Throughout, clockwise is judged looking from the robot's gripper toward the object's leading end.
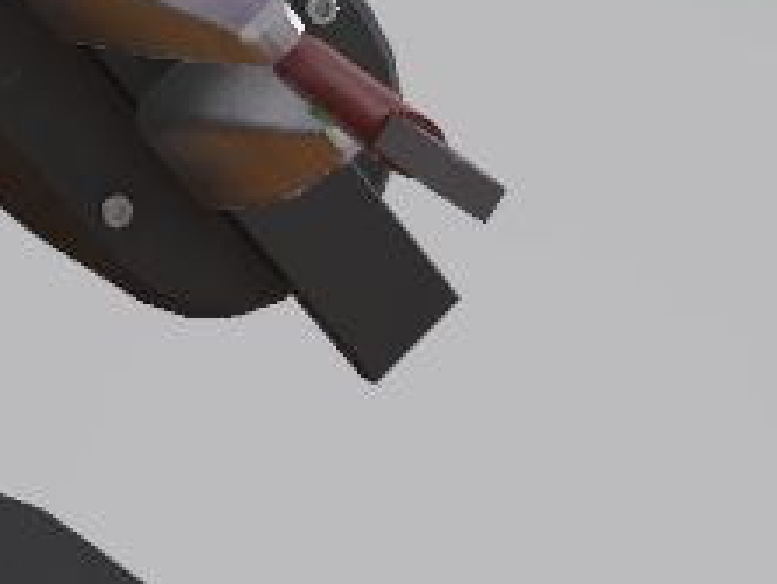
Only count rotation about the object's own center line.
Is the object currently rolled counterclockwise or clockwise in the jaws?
Clockwise
